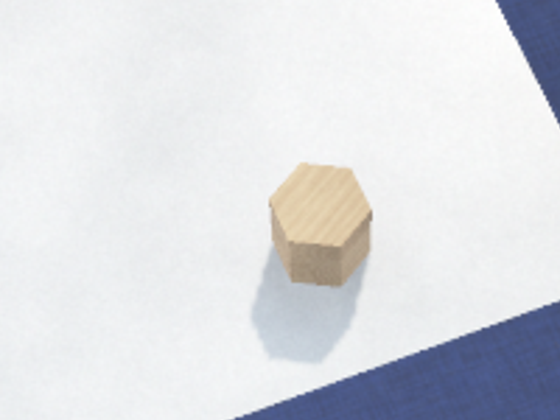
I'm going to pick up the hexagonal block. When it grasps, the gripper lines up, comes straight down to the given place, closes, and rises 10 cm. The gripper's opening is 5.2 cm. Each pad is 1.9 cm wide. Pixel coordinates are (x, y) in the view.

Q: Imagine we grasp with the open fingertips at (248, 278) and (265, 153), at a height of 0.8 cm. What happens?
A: It slips out as the fingers close.
